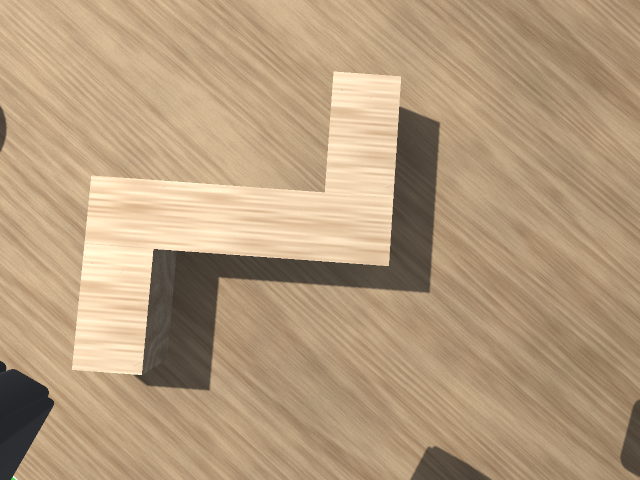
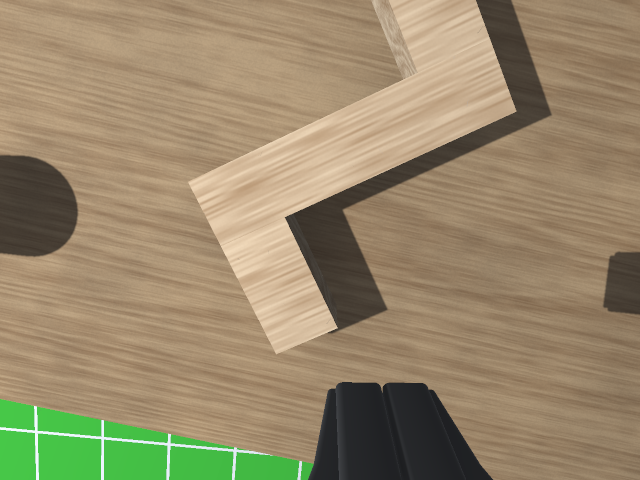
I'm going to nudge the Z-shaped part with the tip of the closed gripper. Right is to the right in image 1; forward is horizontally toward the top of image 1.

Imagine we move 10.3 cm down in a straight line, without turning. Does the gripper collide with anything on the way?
No
